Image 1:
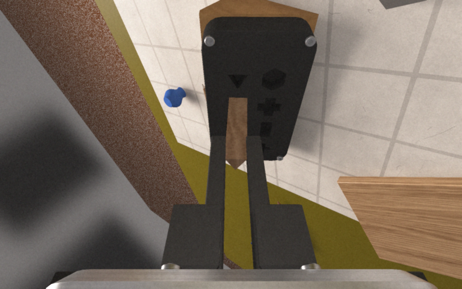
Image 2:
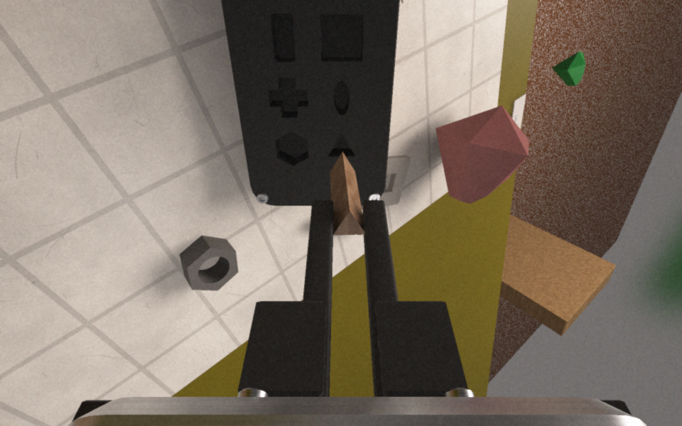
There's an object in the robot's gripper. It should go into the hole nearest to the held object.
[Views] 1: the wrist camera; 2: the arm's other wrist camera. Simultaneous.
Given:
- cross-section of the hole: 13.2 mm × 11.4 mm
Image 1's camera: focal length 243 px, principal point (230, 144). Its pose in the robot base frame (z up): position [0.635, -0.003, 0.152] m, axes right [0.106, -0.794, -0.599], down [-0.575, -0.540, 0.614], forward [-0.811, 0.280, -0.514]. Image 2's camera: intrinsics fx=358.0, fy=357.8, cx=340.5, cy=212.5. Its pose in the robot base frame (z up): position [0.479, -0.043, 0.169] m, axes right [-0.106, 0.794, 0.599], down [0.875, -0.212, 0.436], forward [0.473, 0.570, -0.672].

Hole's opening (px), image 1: (237, 79)
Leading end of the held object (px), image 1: (238, 101)
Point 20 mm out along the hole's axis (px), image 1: (238, 99)
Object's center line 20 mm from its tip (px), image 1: (237, 125)
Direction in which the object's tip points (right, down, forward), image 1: [0.05, -0.77, 0.64]
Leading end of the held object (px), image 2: (342, 165)
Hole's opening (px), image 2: (341, 149)
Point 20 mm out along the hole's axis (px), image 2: (342, 167)
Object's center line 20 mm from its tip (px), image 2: (345, 188)
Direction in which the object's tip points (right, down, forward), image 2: [-0.05, -0.55, 0.84]
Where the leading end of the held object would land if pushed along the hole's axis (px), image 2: (342, 146)
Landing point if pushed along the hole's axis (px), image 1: (237, 81)

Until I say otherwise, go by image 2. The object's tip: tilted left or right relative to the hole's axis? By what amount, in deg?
2° left

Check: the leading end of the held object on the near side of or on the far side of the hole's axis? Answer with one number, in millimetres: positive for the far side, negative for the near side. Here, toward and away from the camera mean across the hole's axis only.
-1.3

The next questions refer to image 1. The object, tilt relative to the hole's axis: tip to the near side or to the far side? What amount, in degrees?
0°
